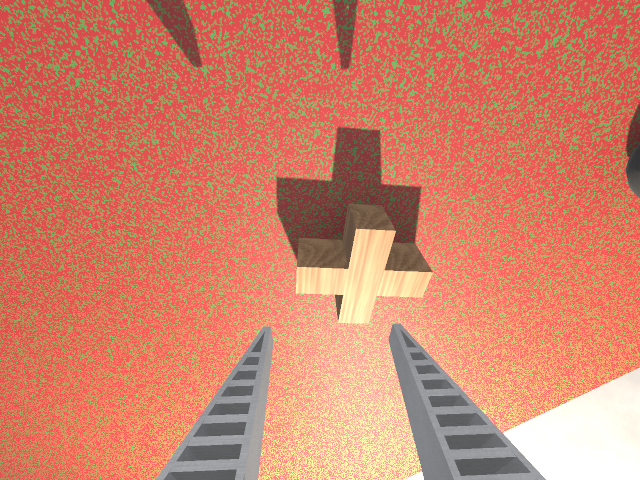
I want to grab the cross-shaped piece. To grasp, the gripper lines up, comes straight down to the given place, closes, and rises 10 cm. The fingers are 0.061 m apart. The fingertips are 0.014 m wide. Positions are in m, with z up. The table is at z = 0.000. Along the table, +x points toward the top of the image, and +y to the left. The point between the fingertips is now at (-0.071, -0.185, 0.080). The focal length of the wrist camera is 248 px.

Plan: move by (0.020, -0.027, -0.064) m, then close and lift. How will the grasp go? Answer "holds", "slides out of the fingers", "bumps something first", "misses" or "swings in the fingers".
holds
